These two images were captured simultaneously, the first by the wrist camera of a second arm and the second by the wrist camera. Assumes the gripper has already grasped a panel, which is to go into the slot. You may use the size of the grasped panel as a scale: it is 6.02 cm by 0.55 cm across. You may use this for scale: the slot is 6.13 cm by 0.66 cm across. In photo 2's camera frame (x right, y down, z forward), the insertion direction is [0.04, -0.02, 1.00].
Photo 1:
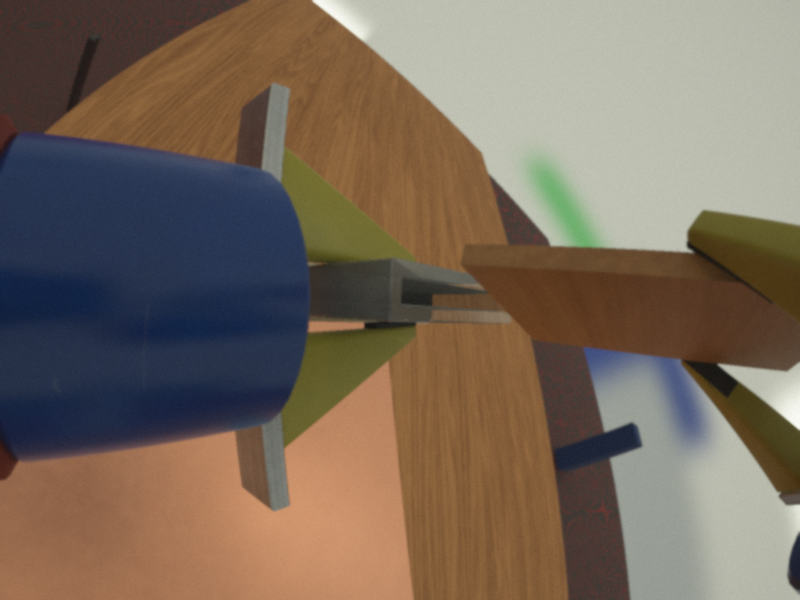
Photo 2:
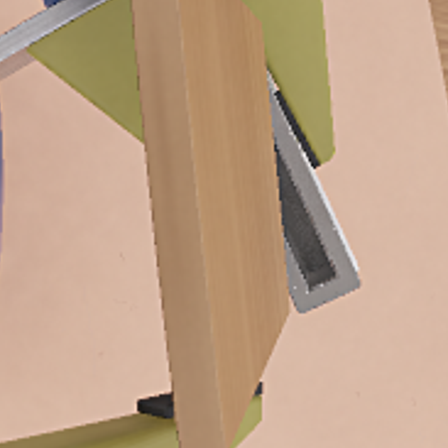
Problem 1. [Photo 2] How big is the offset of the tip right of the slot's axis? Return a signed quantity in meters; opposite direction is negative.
0.0002

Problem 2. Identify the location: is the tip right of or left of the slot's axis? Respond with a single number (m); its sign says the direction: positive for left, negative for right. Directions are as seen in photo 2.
-0.0002

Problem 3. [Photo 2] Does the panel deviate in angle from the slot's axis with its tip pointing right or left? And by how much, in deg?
right, 4°

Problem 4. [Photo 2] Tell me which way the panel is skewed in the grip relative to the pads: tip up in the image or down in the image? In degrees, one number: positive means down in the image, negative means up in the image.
-3

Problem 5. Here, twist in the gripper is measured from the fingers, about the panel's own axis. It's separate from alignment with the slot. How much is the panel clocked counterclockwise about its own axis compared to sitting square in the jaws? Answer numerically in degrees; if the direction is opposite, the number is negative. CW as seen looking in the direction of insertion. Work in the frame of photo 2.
6

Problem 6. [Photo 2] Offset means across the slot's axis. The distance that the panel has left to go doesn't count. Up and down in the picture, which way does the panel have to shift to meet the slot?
Up

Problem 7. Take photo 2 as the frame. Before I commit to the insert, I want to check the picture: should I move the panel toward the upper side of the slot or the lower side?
Move it toward the upper side in the picture.

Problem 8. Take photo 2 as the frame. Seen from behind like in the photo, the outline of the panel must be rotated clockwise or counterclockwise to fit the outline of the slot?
counterclockwise

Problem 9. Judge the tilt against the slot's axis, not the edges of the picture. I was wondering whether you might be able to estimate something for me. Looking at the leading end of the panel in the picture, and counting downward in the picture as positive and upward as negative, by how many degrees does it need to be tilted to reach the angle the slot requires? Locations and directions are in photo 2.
+3°

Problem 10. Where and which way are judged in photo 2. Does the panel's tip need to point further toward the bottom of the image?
Yes
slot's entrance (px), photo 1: [466, 298]
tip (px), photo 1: [506, 301]
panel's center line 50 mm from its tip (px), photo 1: [676, 318]
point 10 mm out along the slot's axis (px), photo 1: [494, 298]
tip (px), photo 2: [263, 168]
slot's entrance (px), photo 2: [264, 156]
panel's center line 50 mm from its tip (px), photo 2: [228, 179]
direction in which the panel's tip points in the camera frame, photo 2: [0.11, -0.06, 0.99]
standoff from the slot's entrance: 0.0127 m
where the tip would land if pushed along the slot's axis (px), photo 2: [265, 169]
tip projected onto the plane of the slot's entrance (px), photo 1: [470, 301]

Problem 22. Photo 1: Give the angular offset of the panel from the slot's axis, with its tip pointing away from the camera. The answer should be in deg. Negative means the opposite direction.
-1
